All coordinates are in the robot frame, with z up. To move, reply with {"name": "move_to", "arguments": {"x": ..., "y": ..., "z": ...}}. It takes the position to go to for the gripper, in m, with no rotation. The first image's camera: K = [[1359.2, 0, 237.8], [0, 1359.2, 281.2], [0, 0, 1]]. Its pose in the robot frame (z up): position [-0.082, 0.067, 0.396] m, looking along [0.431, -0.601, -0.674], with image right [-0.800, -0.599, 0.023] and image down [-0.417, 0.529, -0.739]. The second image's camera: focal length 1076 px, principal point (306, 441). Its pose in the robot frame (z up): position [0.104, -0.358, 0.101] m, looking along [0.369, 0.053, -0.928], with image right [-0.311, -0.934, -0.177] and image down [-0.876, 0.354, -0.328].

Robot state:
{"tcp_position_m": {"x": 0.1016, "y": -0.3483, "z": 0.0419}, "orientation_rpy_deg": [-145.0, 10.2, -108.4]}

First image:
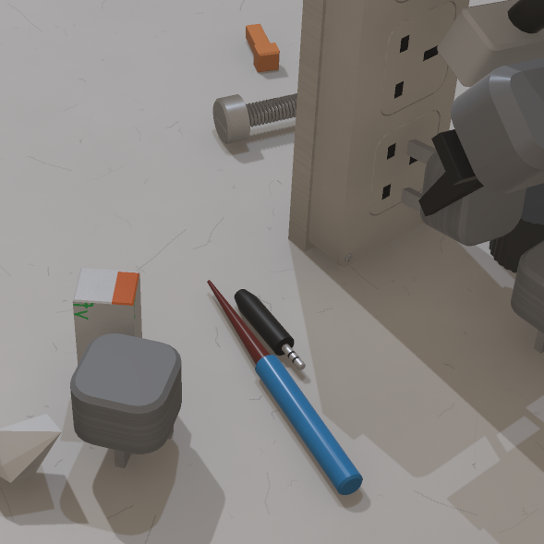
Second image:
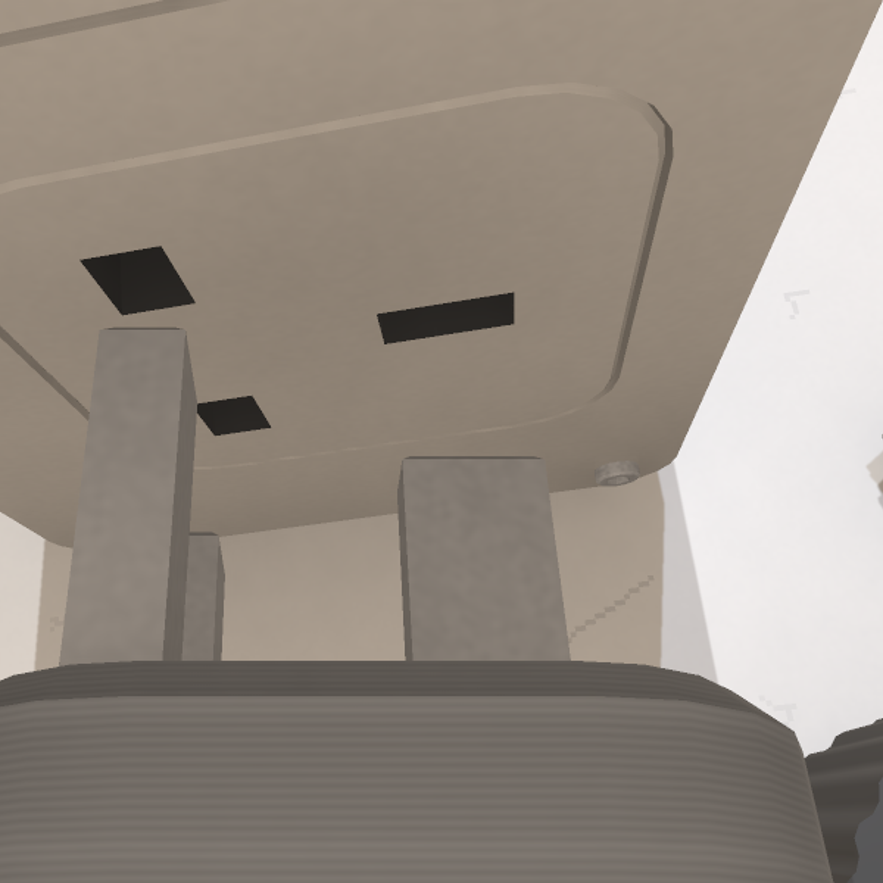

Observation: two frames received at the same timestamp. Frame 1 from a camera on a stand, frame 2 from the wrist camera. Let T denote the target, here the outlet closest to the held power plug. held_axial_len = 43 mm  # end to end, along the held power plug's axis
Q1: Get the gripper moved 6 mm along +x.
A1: {"name": "move_to", "arguments": {"x": 0.1076, "y": -0.3483, "z": 0.0419}}
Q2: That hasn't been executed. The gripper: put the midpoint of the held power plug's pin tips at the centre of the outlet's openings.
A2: {"name": "move_to", "arguments": {"x": 0.1121, "y": -0.3507, "z": 0.0370}}
